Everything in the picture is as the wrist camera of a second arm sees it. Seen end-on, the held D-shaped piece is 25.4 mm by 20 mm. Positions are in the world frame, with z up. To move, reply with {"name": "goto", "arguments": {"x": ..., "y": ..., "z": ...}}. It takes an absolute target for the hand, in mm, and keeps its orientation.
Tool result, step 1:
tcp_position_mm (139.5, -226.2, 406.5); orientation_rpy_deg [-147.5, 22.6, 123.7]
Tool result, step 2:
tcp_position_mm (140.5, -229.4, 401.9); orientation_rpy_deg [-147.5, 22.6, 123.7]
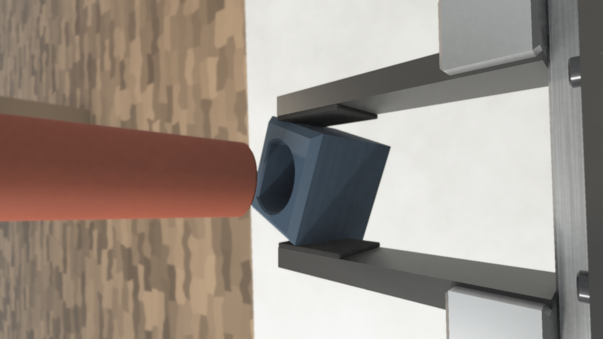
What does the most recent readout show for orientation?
[-147.5, 22.6, 123.7]

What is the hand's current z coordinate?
401.9

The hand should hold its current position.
{"name": "goto", "arguments": {"x": 140.5, "y": -229.4, "z": 401.9}}

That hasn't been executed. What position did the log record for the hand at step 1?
(139.5, -226.2, 406.5)
